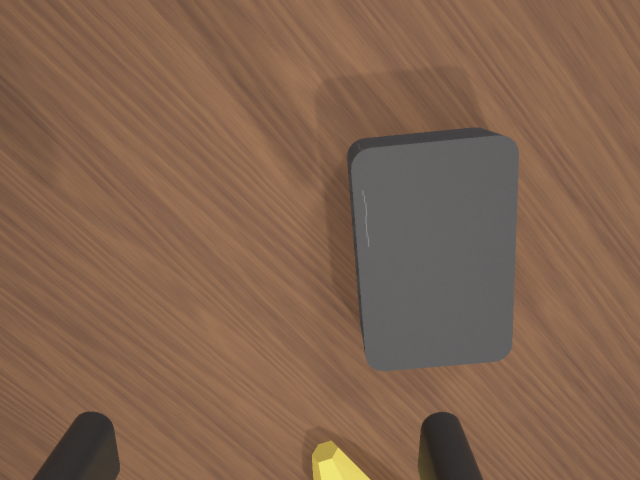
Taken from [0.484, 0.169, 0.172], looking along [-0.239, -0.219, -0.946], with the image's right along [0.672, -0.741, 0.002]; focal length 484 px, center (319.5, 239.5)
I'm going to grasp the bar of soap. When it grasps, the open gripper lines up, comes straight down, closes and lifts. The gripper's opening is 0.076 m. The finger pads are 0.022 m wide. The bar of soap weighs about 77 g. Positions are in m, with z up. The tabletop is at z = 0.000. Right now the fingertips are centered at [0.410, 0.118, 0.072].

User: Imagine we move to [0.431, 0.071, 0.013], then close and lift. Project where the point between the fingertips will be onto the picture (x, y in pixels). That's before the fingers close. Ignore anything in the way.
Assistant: [415, 364]

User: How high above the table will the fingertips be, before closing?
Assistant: 0.013 m

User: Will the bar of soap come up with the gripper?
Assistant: No

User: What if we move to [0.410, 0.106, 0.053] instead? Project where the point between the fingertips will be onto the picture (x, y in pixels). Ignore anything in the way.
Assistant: [307, 417]

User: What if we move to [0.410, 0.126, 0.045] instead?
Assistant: [258, 364]

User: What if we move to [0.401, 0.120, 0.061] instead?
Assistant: [246, 429]

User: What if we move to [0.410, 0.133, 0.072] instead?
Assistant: [223, 410]
